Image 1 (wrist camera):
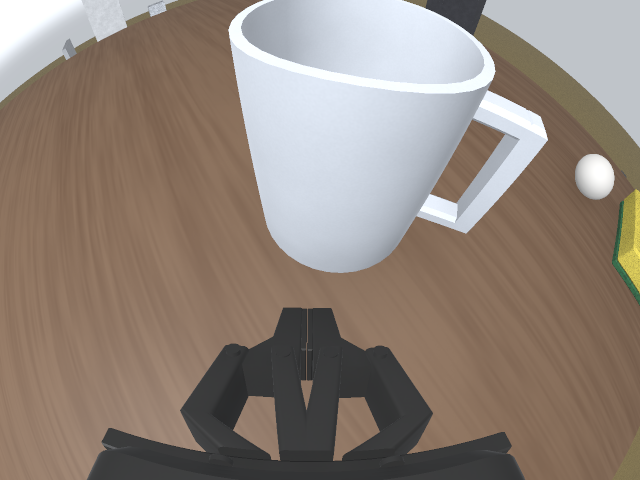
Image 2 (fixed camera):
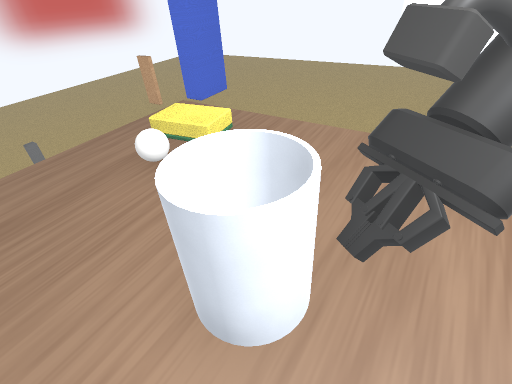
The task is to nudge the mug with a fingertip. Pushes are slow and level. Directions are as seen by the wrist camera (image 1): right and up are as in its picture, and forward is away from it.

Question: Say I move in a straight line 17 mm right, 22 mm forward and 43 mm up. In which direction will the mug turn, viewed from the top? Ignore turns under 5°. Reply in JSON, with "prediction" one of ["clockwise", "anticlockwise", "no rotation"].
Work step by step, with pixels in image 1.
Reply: The push goes from (307, 323) to (346, 217).
In image 1, it goes mostly up.
The center of mass is at (360, 152). Projected to the push's height, it's at (352, 187).
The push's line passes through the center of mass.
Pushing up, through the center of mass, slides it with almost no turn.
Answer: {"prediction": "no rotation"}

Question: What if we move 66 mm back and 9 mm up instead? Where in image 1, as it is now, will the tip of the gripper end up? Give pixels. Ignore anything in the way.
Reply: (289, 381)
